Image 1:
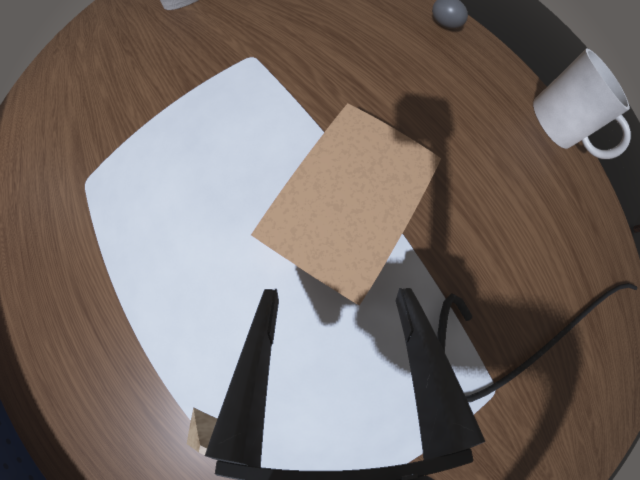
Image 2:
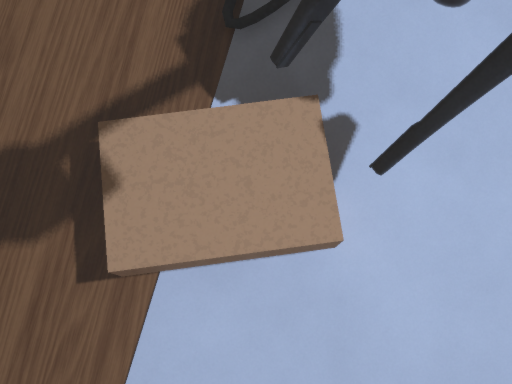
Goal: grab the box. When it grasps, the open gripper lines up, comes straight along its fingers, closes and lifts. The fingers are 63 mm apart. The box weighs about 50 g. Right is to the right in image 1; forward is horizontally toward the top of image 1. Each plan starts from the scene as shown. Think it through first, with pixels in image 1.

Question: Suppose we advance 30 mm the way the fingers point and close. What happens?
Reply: Open fingertips: [284, 257] and [386, 258]
Their height above the table: 11 mm
Way in: a finger hits the box at [282, 256].
Answer: A finger hits the box on the way in.

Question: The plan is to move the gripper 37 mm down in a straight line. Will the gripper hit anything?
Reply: Path of the gripper's tip: [338, 295] to [334, 292]
Height above the table: 32 mm to -5 mm
After 30 mm, a finger hits the table at [284, 297].
Answer: Yes
